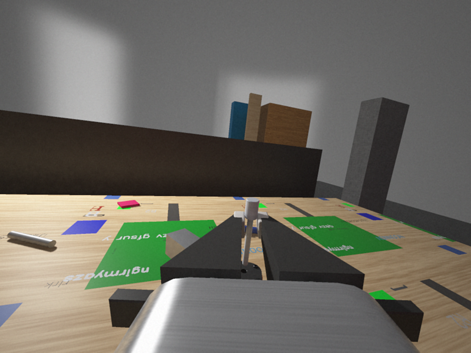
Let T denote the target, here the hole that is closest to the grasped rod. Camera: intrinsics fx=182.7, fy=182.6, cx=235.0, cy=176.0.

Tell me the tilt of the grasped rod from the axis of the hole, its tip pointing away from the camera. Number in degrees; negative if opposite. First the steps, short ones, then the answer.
If it were straight, the grasped rod would be seen about 55° from end-on
It's seen about 50° from end-on
Its upper end leans 55 - 50 = 5° closer to the camera, so its tip points farther from the camera
Answer: 5

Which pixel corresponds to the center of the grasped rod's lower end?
(244, 265)

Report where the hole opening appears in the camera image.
(243, 271)

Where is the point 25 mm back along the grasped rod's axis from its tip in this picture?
(247, 239)

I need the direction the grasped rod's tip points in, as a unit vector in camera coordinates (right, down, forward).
[-0.09, 0.97, 0.25]

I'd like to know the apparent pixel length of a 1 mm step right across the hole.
1.1

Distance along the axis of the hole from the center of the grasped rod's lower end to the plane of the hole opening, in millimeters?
6.4 mm

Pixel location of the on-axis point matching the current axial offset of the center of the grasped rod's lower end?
(244, 264)

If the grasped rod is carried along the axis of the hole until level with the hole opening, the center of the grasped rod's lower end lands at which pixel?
(244, 271)

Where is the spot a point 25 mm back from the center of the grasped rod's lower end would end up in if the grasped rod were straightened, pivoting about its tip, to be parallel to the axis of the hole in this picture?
(248, 238)

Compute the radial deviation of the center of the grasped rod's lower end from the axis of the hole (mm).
0.9
